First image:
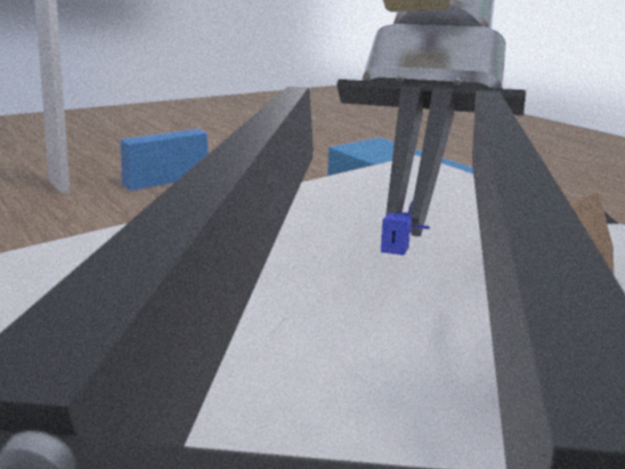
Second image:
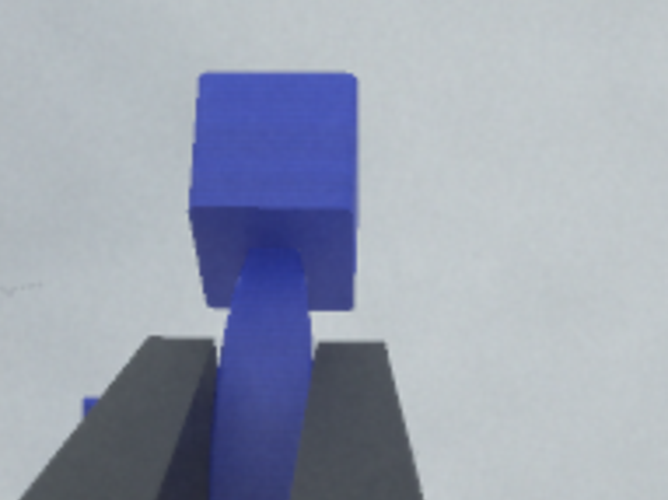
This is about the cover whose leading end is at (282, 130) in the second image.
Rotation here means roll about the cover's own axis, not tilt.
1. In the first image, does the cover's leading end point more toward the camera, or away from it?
Toward
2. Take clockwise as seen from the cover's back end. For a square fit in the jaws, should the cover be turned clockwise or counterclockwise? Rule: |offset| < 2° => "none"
none
